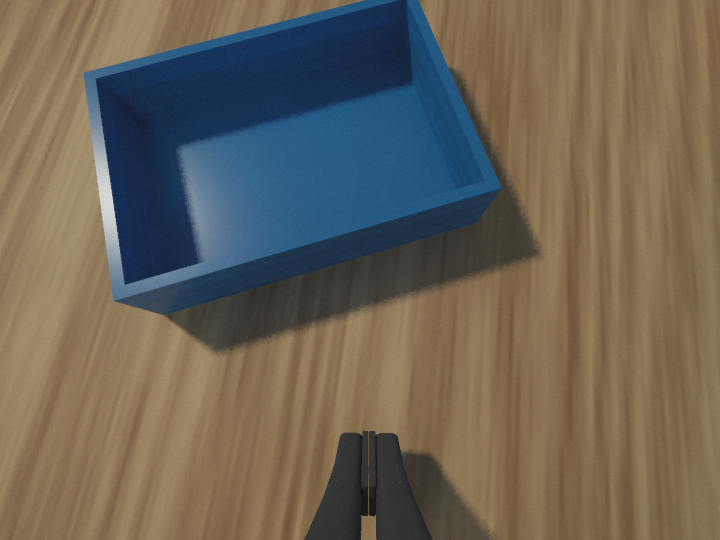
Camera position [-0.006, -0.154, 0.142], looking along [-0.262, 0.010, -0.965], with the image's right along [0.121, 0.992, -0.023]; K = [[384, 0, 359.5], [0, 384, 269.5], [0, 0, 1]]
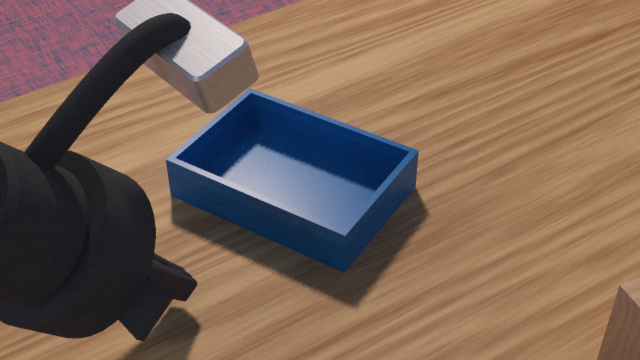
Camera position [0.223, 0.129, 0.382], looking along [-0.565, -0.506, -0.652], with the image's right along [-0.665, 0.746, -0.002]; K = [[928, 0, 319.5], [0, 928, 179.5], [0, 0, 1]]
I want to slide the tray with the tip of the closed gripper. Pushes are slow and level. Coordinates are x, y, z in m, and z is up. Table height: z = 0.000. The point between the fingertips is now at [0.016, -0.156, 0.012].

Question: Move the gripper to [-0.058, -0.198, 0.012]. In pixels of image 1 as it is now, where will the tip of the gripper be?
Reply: [229, 239]

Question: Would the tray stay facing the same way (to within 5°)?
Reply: No.
